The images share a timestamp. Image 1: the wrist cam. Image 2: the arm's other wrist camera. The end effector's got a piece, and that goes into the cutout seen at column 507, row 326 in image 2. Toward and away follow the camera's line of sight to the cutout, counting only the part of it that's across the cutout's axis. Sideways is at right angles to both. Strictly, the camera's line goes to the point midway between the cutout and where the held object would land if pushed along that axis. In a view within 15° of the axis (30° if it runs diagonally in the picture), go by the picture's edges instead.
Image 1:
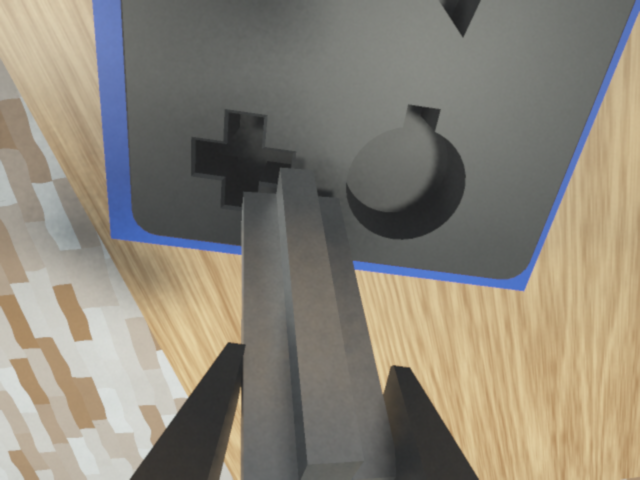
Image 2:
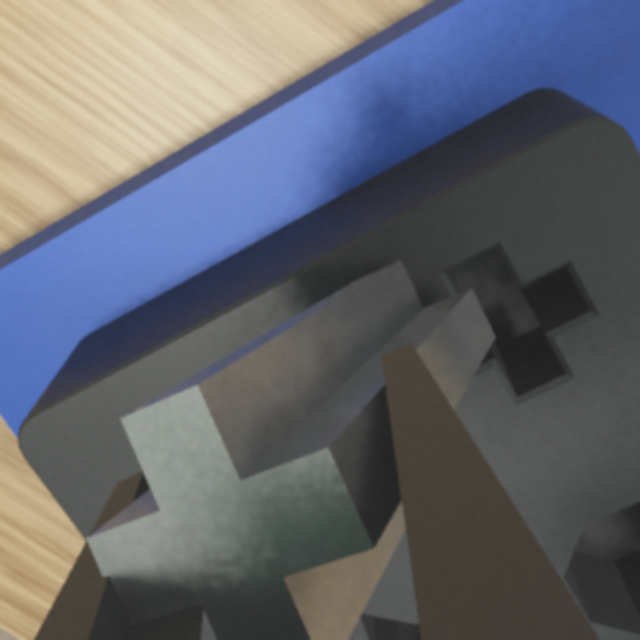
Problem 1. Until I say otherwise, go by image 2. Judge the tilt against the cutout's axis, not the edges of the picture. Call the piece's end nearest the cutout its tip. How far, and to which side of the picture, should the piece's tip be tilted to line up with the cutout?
13° to the left

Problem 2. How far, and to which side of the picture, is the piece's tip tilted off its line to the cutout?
13° to the right

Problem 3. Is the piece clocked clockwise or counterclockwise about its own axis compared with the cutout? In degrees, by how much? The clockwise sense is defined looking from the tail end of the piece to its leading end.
1° clockwise

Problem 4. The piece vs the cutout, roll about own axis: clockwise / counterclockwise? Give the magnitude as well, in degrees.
1° clockwise

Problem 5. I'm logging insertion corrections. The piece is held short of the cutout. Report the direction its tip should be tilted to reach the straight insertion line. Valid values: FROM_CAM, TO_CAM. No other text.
TO_CAM

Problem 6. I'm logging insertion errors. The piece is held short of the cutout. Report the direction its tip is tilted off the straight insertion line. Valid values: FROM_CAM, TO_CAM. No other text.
FROM_CAM
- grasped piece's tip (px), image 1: (290,206)
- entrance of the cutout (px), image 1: (242,164)
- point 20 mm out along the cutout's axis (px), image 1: (229,187)
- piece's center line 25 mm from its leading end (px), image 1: (297,271)
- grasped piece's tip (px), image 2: (412,341)
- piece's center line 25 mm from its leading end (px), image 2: (373,382)
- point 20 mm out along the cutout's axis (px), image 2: (531,378)
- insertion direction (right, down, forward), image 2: [0.05, -0.27, 0.96]
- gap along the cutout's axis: 6.7 mm
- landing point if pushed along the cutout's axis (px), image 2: (409,326)
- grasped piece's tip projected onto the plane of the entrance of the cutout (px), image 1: (291,198)
